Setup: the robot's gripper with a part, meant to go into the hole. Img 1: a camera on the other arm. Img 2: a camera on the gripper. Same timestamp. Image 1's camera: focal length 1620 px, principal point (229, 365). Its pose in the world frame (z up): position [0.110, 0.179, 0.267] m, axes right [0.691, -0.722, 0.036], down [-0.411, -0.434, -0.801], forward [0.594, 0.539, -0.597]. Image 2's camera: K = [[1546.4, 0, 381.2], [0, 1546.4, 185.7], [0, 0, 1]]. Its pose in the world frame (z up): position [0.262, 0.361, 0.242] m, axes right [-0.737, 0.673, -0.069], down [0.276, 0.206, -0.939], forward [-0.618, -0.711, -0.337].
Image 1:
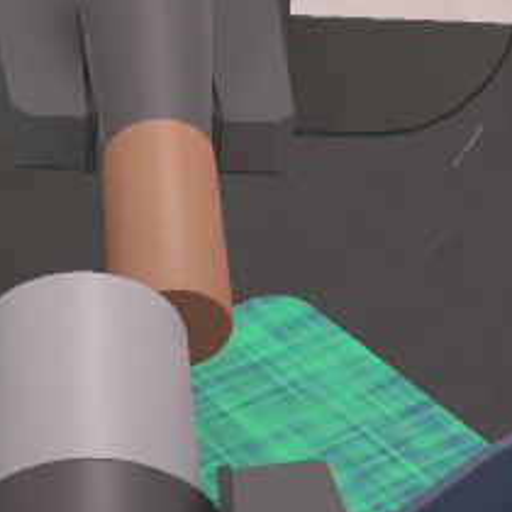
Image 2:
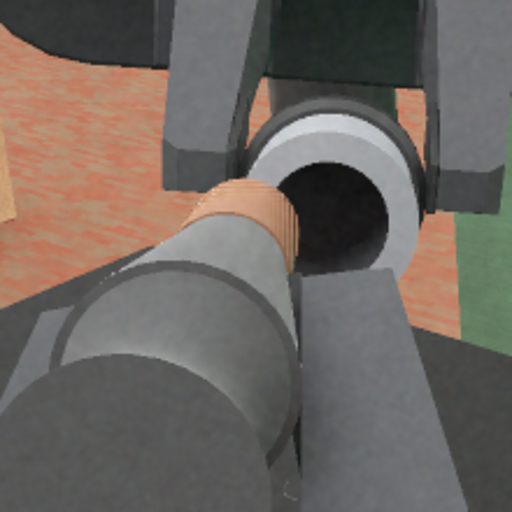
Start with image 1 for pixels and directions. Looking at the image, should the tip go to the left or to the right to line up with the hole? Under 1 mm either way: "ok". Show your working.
Tip at (172, 330), hole at (80, 347)
Gap along the axis ≈ 1.5 mm
Pushed straight in, it lands at (174, 344)
Its miss has a component of 93.3 px to the right
Scale that way ≈ 12.59 px/mm
Offset = 93.3 / 12.59 = 7.4 mm
Final answer: left
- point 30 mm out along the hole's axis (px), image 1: (72, 103)
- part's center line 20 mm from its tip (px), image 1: (158, 164)
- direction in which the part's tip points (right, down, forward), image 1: [0.08, 0.75, -0.66]
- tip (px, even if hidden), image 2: (245, 232)
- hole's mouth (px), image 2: (327, 223)
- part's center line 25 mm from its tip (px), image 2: (220, 287)
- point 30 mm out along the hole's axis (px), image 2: (317, 288)
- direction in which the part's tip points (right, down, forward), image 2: [-0.01, -0.13, 0.99]
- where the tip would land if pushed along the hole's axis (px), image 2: (246, 229)
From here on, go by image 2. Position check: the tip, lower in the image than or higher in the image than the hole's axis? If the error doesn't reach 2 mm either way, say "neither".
neither
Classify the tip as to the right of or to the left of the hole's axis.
left
